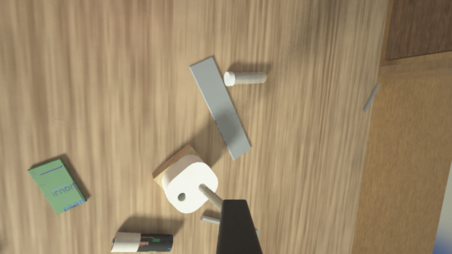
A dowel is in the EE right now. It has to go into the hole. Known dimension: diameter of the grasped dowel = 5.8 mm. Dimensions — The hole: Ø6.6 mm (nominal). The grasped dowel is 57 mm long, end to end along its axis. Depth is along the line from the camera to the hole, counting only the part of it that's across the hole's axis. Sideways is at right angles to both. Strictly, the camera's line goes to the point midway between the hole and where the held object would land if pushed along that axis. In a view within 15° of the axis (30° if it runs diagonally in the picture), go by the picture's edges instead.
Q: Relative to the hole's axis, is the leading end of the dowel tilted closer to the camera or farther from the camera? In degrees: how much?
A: 6° closer

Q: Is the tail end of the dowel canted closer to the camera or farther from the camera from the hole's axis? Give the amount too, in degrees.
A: 6° farther

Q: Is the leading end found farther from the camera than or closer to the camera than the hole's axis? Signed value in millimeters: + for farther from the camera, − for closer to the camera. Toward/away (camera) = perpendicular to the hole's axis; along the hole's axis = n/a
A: -5.1
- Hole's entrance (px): [182, 196]
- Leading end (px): [201, 187]
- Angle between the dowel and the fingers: 35°
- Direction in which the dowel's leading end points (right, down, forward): [-0.58, -0.16, 0.80]
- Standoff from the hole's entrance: 13.5 mm
